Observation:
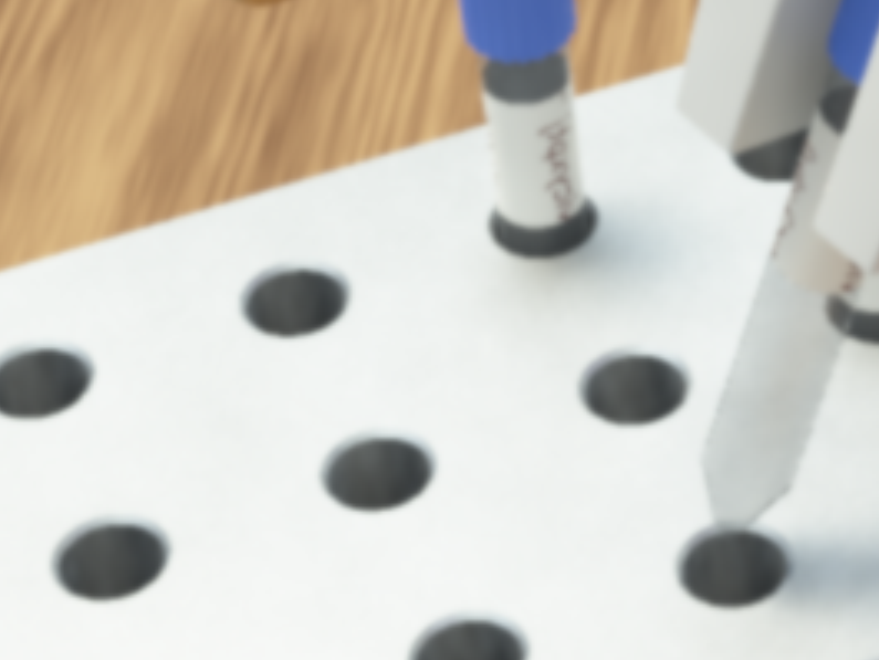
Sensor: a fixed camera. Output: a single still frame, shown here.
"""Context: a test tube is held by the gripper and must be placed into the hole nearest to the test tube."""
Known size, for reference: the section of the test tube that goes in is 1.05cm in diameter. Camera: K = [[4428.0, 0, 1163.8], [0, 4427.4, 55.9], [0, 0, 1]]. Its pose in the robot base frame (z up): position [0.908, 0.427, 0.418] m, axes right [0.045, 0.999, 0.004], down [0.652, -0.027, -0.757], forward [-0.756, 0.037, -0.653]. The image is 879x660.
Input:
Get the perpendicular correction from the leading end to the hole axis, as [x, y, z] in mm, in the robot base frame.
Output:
[0.5, 0.7, 0.0]
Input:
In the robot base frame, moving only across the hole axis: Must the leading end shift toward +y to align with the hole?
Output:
Yes
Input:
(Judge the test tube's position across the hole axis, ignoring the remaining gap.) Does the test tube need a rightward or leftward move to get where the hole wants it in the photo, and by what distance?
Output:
Rightward, 0.6 mm
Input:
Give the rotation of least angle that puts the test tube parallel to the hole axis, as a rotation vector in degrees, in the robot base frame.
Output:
[18, 6, 0]
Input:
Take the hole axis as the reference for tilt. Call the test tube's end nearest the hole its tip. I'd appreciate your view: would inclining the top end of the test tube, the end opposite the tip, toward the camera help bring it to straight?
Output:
Yes
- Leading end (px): (726, 531)
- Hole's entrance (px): (734, 563)
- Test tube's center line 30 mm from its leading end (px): (796, 325)
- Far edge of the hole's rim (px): (731, 525)
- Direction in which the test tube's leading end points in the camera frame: [-0.31, 0.79, 0.53]
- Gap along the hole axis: 4.7 mm
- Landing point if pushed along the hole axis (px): (728, 560)
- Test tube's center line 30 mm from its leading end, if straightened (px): (708, 337)
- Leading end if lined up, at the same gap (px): (731, 534)
